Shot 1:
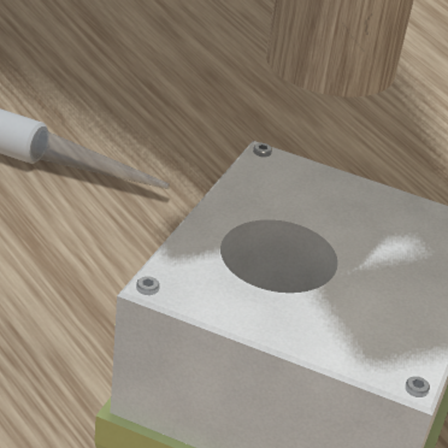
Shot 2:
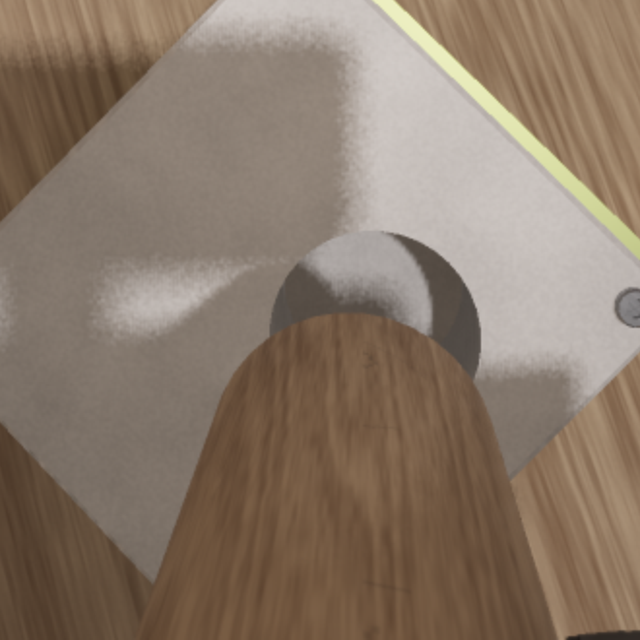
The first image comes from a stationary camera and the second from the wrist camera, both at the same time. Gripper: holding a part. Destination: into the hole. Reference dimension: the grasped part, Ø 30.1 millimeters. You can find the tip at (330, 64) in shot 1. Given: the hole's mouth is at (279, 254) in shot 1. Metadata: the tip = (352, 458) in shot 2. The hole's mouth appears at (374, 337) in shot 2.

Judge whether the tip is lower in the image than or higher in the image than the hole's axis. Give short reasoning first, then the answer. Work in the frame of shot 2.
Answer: Tip at (352, 458), hole at (374, 337)
Gap along the axis ≈ 57.0 mm
Pushed straight in, it lands at (355, 320)
Its miss has a component of 16.6 px toward the top of the picture
Scale that way ≈ 6.77 px/mm
Offset = 16.6 / 6.77 = 2.5 mm
Answer: higher
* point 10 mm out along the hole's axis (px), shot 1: (285, 224)
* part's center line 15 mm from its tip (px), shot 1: (342, 2)
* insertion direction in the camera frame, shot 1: [-0.15, 0.77, 0.62]
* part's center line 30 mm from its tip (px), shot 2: (348, 592)
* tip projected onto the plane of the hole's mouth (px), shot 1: (292, 258)
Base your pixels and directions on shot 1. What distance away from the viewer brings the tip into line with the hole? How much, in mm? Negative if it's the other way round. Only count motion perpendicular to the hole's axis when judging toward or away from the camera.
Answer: +0.7
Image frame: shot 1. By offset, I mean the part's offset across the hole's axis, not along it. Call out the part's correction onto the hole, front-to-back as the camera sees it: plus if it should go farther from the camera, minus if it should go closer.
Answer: +0.7 mm
